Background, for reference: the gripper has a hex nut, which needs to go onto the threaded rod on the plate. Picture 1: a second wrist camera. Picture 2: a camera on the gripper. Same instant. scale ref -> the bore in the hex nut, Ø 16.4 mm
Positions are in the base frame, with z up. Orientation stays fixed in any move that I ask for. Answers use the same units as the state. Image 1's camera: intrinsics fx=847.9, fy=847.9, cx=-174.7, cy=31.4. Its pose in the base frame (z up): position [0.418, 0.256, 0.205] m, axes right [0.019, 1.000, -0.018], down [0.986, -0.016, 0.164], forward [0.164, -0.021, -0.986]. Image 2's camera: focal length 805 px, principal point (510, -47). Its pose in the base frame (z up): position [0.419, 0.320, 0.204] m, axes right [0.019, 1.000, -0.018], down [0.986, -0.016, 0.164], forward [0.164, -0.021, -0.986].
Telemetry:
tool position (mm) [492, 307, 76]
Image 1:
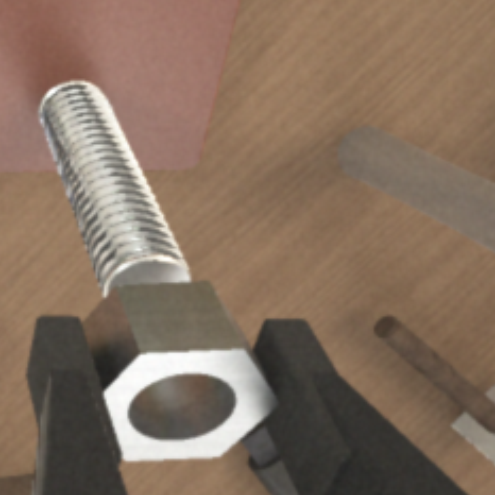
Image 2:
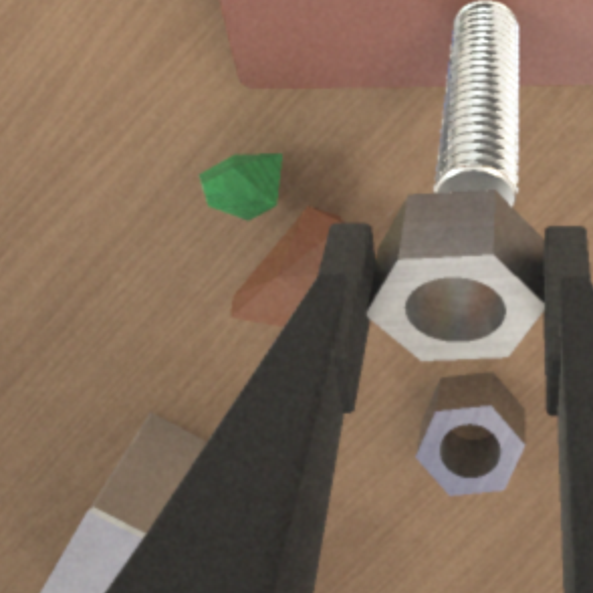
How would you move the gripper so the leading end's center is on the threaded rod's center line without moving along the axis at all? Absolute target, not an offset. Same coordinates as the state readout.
[491, 309, 76]
